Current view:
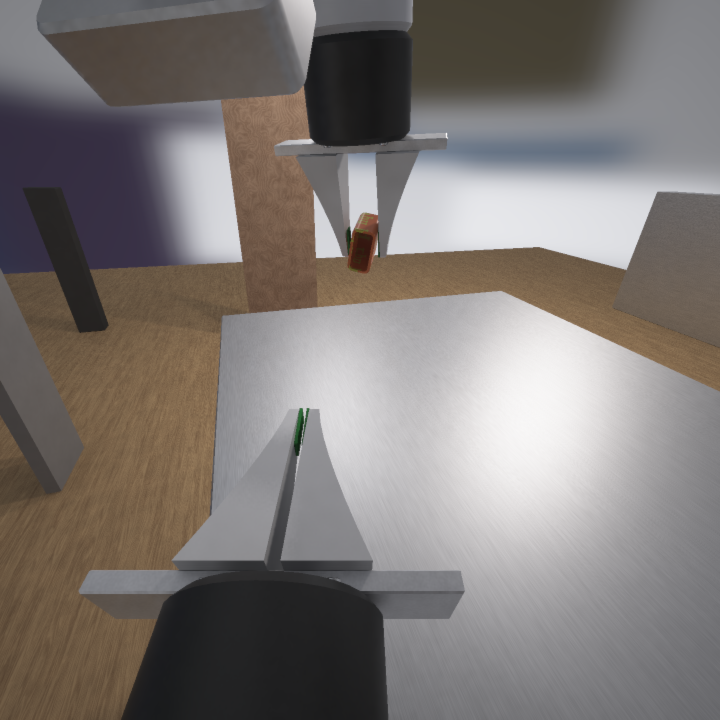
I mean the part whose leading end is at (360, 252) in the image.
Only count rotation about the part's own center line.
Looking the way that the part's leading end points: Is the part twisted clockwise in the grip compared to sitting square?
No
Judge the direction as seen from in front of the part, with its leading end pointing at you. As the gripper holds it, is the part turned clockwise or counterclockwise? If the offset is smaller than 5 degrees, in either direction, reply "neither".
Clockwise
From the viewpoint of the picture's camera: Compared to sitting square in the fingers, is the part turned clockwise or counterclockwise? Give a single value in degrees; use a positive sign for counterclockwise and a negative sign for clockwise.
-13
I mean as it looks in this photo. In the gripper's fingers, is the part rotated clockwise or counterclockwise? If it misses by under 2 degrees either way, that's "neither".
Clockwise
